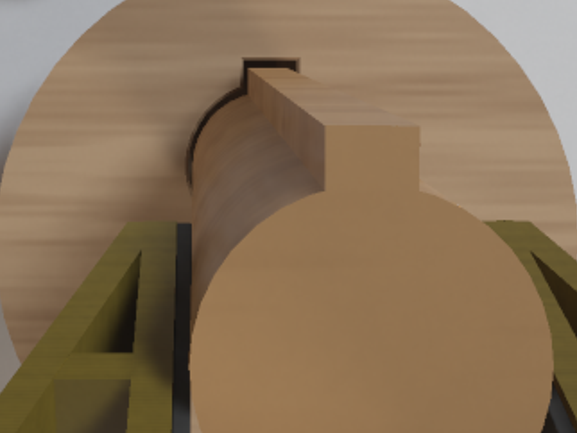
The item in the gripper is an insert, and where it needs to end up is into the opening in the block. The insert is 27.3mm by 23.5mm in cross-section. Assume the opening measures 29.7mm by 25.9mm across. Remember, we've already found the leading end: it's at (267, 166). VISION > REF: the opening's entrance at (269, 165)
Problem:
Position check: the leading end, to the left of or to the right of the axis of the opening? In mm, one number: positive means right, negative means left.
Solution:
-0.5
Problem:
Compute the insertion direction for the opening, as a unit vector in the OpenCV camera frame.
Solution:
[-0.02, 0.00, 1.00]
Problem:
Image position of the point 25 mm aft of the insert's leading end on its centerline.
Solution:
(278, 188)
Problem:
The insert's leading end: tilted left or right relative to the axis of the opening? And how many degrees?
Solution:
0 degrees
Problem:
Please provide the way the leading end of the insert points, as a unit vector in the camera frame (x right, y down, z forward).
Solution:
[-0.02, 0.00, 1.00]
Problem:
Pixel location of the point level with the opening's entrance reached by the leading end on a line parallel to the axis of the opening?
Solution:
(267, 165)
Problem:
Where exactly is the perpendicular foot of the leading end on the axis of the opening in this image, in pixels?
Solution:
(270, 165)
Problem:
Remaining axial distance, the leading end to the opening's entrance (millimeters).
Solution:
Can't tell exactly from nearly end-on: about 0 to 8 mm. A look from the side would help.
